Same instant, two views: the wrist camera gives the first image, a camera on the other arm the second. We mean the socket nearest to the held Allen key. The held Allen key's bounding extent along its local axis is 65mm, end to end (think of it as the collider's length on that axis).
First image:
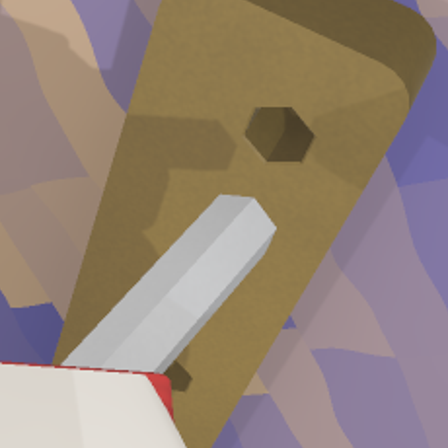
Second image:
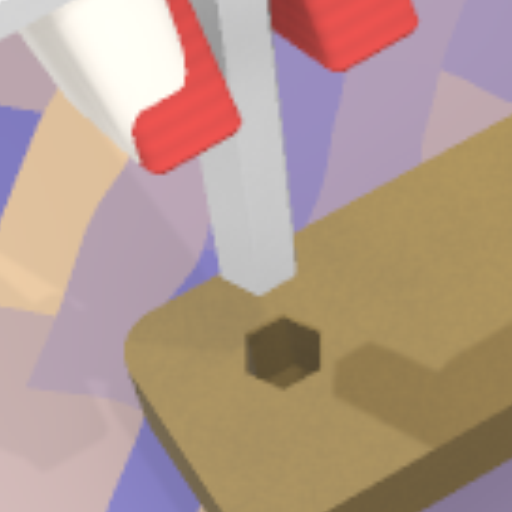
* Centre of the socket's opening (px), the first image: [277, 136]
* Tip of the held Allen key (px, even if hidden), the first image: [244, 221]
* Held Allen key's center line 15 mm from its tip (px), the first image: [171, 304]
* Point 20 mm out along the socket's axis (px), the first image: [211, 248]
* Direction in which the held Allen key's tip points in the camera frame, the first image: [0.59, -0.62, 0.51]
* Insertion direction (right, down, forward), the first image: [0.47, -0.70, 0.53]
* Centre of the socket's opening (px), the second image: [283, 351]
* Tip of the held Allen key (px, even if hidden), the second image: [258, 258]
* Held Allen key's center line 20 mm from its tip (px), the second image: [243, 154]
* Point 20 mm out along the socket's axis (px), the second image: [256, 236]
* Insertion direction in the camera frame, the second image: [-0.01, 0.37, 0.93]
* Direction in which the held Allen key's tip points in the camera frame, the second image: [-0.08, 0.25, 0.96]
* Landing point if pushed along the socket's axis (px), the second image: [276, 338]
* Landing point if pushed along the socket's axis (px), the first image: [290, 144]
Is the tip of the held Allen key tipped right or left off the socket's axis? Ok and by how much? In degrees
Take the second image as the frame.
Left, 2 degrees
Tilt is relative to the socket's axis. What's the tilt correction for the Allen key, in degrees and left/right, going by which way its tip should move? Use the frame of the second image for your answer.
2° right
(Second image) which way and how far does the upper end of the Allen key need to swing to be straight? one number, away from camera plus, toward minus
+8°
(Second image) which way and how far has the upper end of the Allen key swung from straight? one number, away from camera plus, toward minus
-8°
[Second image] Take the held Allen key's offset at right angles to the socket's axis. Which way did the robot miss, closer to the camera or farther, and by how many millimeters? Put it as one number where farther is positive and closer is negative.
+2 mm
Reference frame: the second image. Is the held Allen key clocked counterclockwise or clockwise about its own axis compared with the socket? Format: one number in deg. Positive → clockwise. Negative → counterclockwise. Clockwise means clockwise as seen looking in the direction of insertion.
-2
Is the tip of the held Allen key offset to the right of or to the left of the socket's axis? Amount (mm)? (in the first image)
Right, 2 mm
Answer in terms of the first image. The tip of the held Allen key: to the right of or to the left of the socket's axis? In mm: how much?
Right, 2 mm
